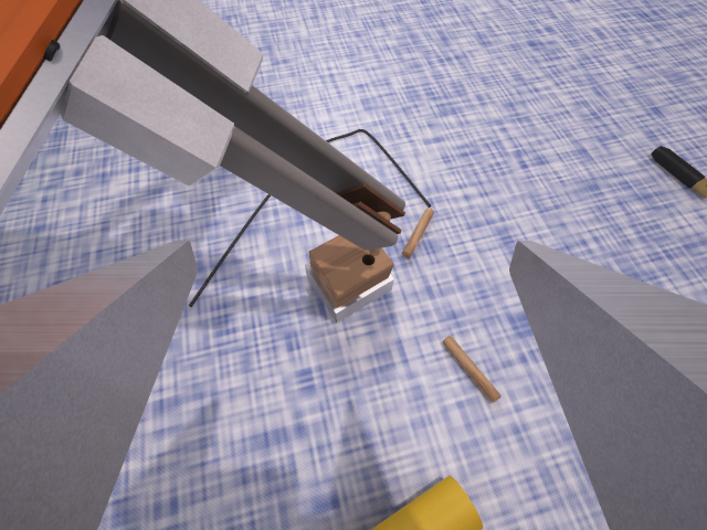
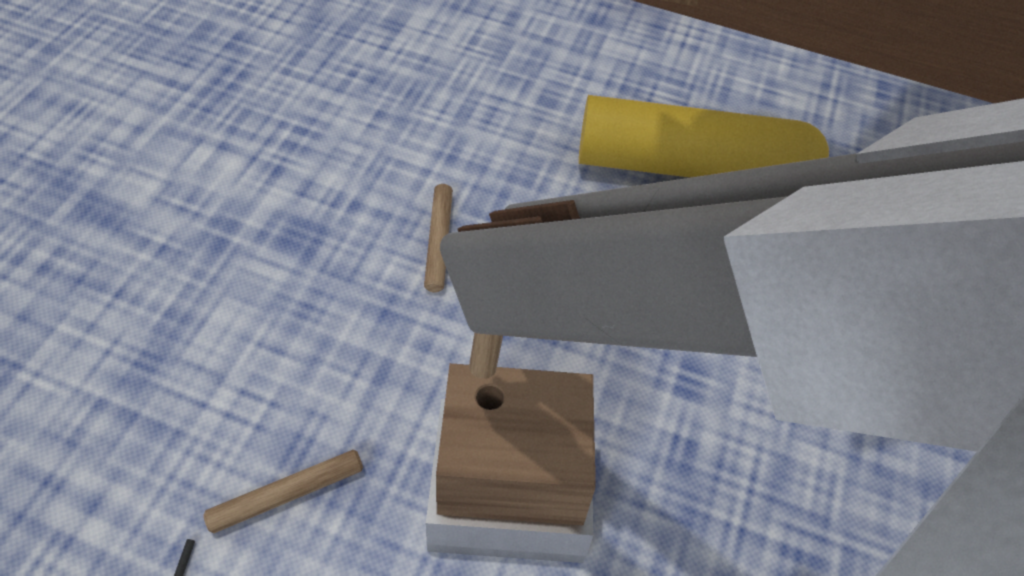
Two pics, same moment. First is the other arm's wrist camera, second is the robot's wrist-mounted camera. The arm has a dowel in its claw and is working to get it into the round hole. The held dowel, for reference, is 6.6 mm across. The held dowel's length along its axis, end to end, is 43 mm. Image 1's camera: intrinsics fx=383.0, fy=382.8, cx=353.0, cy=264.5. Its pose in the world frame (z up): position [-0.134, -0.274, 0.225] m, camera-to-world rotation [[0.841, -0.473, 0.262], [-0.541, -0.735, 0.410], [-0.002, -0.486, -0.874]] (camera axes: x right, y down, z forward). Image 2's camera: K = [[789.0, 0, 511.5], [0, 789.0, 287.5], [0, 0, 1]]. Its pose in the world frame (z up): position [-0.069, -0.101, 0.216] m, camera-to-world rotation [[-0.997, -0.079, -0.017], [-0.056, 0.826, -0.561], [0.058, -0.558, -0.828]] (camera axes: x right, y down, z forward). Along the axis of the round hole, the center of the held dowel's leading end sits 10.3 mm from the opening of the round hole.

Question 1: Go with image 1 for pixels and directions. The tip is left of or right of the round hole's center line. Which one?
Right
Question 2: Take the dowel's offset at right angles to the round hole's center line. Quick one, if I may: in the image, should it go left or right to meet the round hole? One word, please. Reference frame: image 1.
left
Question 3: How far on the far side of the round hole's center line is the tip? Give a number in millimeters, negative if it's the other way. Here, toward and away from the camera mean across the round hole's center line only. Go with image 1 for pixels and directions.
1.2
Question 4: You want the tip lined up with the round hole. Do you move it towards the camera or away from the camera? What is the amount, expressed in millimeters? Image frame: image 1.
1.2 mm towards
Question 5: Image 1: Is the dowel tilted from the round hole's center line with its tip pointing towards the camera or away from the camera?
Away
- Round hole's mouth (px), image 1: (368, 259)
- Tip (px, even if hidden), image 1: (374, 250)
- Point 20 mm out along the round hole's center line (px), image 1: (372, 243)
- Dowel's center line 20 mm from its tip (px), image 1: (378, 236)
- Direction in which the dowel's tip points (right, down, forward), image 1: [-0.03, 0.31, 0.95]
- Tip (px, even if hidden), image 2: (482, 369)
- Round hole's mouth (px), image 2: (490, 396)
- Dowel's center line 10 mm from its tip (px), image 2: (487, 342)
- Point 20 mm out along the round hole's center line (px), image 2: (493, 349)
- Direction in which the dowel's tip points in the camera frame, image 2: [-0.14, 0.69, 0.71]
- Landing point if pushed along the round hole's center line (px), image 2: (480, 393)
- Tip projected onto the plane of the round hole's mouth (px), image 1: (372, 258)
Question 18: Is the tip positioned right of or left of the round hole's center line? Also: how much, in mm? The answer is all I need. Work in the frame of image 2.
2.4 mm left
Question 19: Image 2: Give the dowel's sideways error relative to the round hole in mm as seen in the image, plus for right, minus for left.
-2.4 mm
